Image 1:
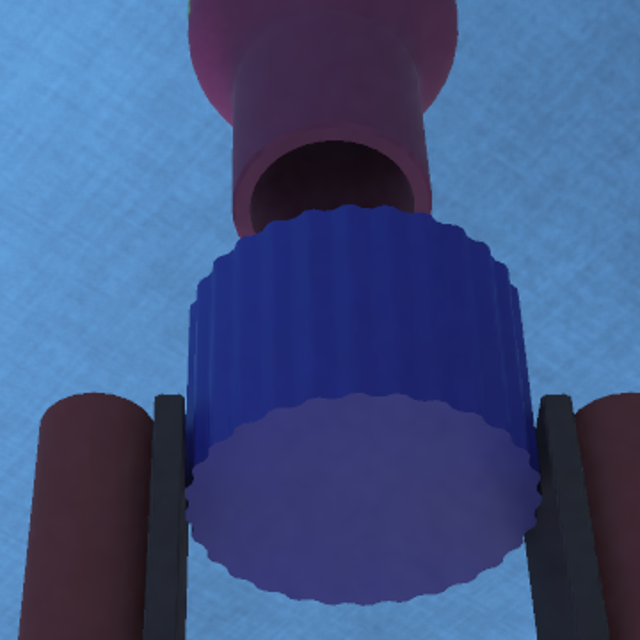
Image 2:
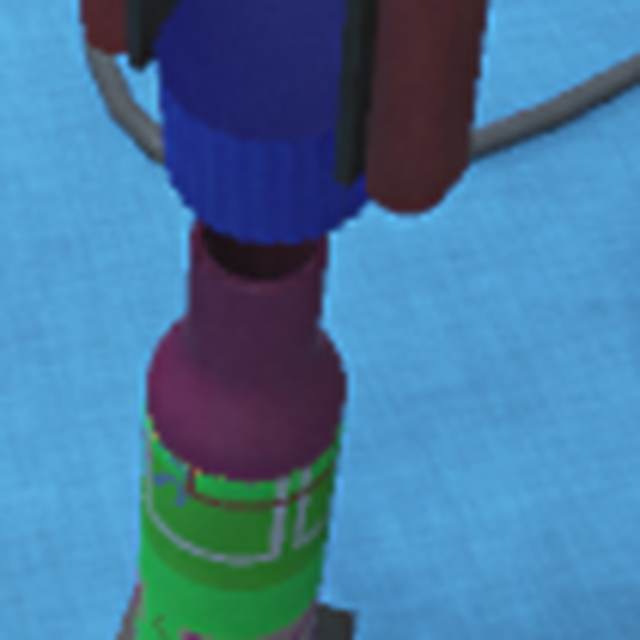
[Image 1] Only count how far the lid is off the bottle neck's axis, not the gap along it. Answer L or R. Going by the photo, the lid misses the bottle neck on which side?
R
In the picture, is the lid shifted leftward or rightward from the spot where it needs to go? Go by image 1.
It's shifted rightward.
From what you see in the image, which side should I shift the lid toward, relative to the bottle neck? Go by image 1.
The left
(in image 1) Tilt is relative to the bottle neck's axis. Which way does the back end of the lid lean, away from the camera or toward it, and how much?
Away from the camera, 8 degrees.
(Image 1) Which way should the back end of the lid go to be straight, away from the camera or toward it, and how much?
Toward the camera, 8 degrees.
